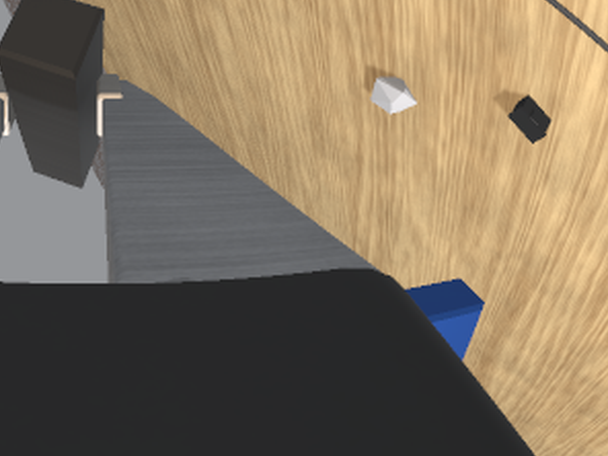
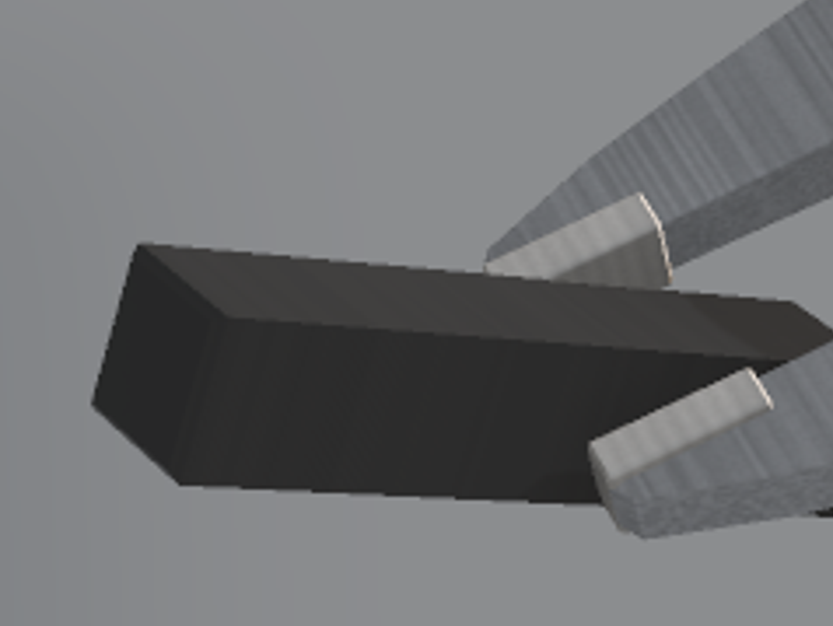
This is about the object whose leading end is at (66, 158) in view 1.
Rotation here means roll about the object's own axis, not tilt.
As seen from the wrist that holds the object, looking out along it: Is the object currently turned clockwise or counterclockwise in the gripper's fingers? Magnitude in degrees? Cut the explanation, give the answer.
clockwise, 19.5 deg
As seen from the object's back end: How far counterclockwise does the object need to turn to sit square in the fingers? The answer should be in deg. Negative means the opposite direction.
19.5
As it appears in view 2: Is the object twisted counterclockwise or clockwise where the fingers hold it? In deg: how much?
counterclockwise, 19.5 deg
